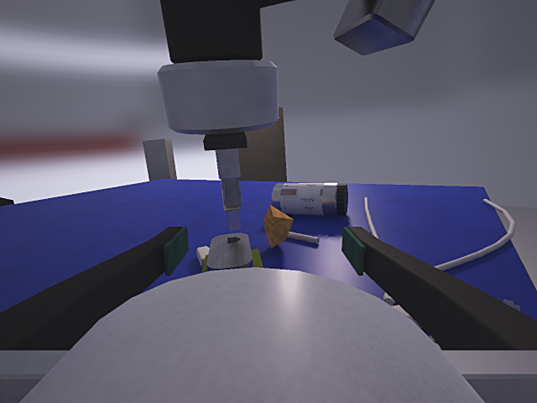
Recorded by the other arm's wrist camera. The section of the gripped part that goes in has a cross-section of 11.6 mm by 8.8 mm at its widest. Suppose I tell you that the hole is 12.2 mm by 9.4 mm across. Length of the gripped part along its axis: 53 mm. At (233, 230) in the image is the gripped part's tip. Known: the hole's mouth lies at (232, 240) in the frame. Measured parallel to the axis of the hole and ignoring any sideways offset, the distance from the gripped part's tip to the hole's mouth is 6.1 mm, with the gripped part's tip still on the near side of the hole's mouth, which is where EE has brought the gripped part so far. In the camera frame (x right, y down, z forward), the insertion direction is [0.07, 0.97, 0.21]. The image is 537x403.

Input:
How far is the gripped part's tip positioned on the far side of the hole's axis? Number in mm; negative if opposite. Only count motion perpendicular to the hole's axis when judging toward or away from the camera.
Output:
3.5
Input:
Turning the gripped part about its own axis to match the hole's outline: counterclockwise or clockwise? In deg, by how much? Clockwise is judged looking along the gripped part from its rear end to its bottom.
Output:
Unclear from this view: probably between 8° clockwise and 22° counterclockwise. I'd look again from closer, or from another side.
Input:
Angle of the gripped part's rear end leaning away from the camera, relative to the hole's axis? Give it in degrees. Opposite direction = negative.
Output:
18
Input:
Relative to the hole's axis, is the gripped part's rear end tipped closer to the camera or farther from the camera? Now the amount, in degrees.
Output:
farther, 18°
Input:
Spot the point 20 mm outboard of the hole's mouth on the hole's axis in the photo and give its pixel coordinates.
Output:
(229, 213)
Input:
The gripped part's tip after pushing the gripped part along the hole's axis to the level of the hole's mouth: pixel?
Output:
(234, 238)
